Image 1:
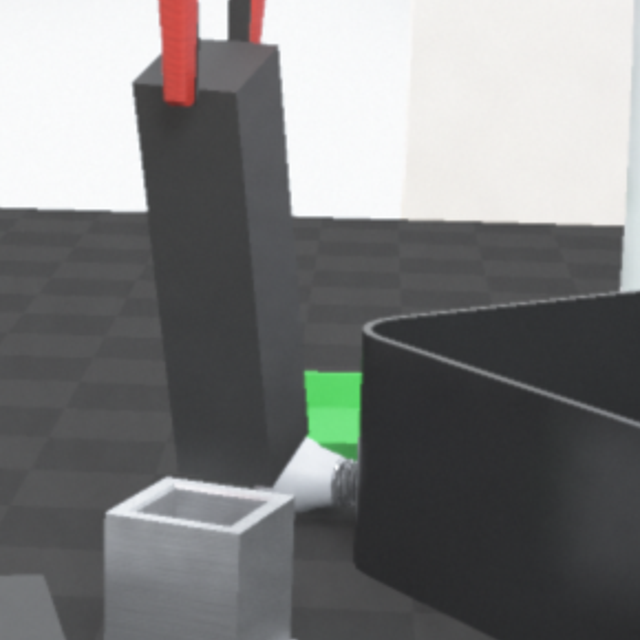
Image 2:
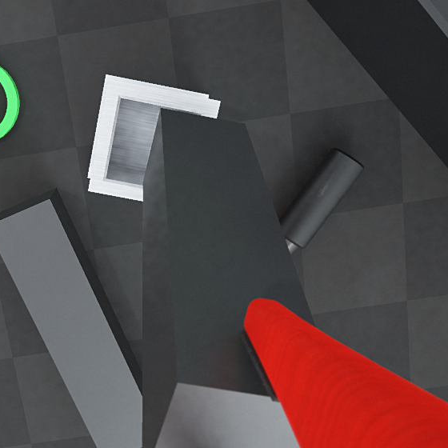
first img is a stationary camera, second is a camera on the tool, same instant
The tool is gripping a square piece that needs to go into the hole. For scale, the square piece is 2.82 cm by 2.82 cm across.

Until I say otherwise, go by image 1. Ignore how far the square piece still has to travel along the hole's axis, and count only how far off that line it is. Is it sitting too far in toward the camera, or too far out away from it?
Too far in toward the camera
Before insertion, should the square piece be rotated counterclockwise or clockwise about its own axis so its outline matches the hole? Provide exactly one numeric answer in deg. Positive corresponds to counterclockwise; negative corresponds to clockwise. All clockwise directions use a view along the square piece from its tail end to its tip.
0
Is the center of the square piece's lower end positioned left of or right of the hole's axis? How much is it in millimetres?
right, 11.7 mm
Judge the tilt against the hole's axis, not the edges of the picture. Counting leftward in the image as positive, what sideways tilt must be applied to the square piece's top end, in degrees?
-6°
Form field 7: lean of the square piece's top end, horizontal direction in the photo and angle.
Left, 6°
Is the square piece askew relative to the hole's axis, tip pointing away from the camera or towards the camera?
away
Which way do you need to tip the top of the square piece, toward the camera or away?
away
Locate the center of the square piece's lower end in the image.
(244,452)
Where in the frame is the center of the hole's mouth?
(201,504)
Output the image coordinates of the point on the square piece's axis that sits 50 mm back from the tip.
(229,298)
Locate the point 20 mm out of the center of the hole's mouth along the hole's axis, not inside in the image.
(203,436)
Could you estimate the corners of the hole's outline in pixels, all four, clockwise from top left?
(132,510), (176,484), (269,498), (228,525)
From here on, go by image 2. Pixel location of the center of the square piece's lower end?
(192,154)
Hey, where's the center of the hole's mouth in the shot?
(153,146)
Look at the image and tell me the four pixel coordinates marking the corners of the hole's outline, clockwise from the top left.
(120,98), (201,113), (184,193), (105,179)
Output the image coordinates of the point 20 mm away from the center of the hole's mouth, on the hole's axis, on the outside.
(156,152)
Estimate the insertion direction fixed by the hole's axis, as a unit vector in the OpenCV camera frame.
[0.00, -0.24, 0.97]
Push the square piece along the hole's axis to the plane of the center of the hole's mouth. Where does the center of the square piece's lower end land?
(186,149)
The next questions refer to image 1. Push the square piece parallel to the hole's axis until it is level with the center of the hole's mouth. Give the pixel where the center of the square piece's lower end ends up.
(242,509)
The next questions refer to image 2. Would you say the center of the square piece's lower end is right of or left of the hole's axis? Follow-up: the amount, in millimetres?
right, 12.2 mm
